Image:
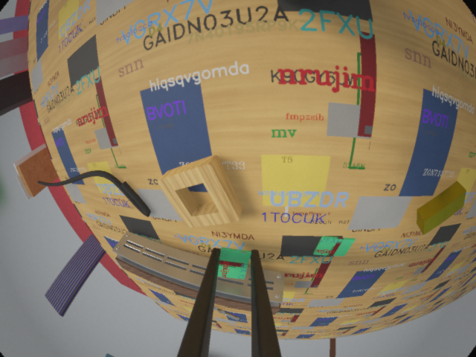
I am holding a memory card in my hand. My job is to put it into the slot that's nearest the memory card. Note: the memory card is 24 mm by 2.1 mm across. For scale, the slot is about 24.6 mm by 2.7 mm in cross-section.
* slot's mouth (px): (230, 281)
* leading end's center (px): (230, 277)
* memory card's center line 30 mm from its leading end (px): (236, 251)
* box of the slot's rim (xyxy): [217, 276, 243, 284]
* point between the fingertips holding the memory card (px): (235, 252)
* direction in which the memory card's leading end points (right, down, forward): [-0.15, 0.95, 0.26]
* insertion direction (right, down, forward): [-0.06, 0.83, 0.55]
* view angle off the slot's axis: 25 deg
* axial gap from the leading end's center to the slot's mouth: 11.5 mm
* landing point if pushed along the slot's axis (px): (230, 282)
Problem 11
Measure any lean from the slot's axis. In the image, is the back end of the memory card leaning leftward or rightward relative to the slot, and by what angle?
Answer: Rightward, 4°
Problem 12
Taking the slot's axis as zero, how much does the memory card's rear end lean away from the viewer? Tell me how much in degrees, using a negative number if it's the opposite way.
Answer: 18
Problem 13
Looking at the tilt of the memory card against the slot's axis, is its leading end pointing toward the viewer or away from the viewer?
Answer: toward
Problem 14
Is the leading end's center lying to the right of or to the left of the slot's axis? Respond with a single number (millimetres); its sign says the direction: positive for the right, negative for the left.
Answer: -0.2
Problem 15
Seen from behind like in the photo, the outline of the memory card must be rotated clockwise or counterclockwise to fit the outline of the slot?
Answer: clockwise
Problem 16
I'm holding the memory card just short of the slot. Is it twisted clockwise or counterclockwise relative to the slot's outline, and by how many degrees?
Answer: Counterclockwise, 9 degrees.
